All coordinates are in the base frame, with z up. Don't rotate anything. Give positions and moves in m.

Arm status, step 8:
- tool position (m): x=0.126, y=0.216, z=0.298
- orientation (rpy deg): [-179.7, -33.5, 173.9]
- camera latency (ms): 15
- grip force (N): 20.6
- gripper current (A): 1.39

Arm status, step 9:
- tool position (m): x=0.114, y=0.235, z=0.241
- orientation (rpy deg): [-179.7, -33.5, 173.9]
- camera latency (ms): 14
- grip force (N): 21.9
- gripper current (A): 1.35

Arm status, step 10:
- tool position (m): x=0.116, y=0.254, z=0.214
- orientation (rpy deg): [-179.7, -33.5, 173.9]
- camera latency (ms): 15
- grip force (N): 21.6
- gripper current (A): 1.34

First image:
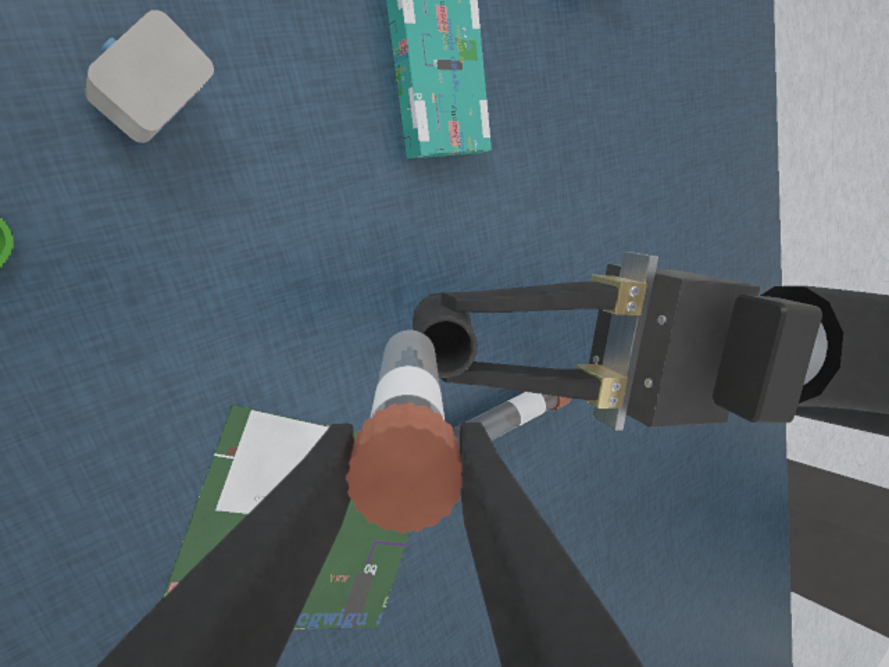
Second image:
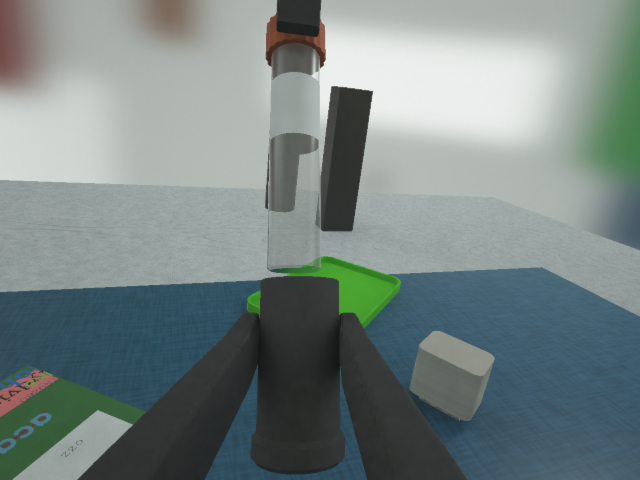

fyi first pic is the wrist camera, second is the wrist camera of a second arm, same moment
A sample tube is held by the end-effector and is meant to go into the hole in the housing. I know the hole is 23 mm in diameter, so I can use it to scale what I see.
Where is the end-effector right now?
x=0.116, y=0.254, z=0.214
